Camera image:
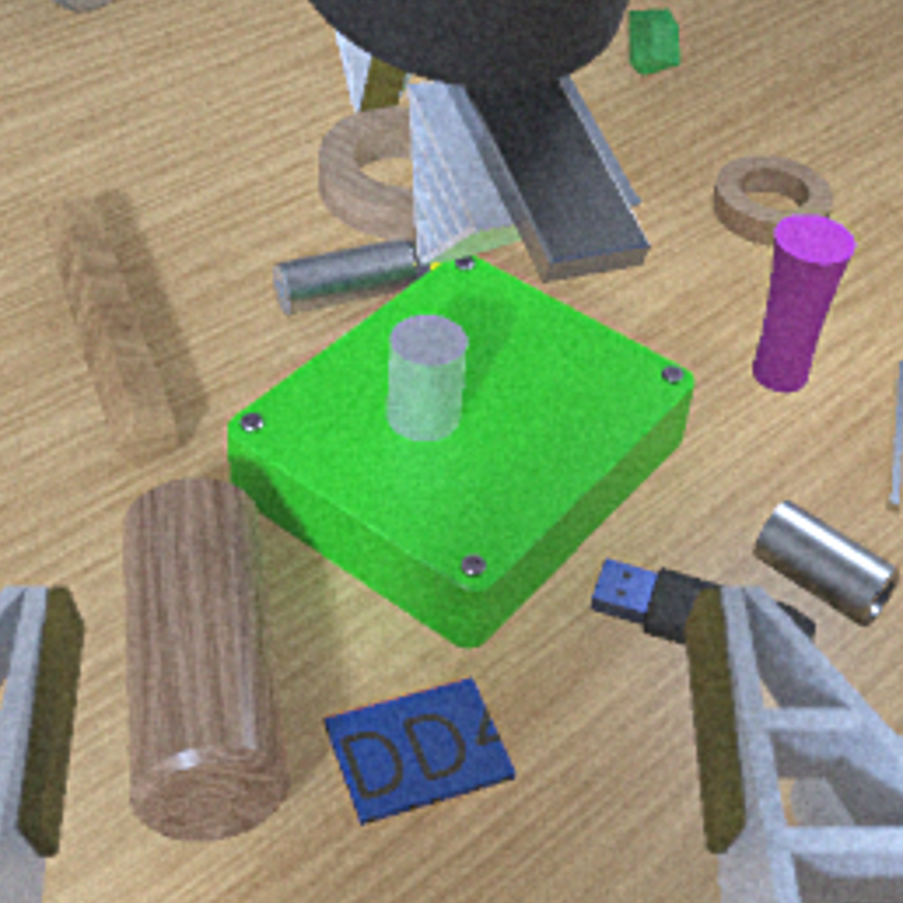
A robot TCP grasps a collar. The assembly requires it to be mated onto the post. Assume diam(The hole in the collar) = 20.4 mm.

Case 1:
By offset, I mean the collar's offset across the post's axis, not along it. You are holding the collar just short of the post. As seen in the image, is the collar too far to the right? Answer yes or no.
No
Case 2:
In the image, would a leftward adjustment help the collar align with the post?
No
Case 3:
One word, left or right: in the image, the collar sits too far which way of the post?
left
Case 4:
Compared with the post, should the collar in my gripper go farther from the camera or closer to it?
It should go closer to the camera.
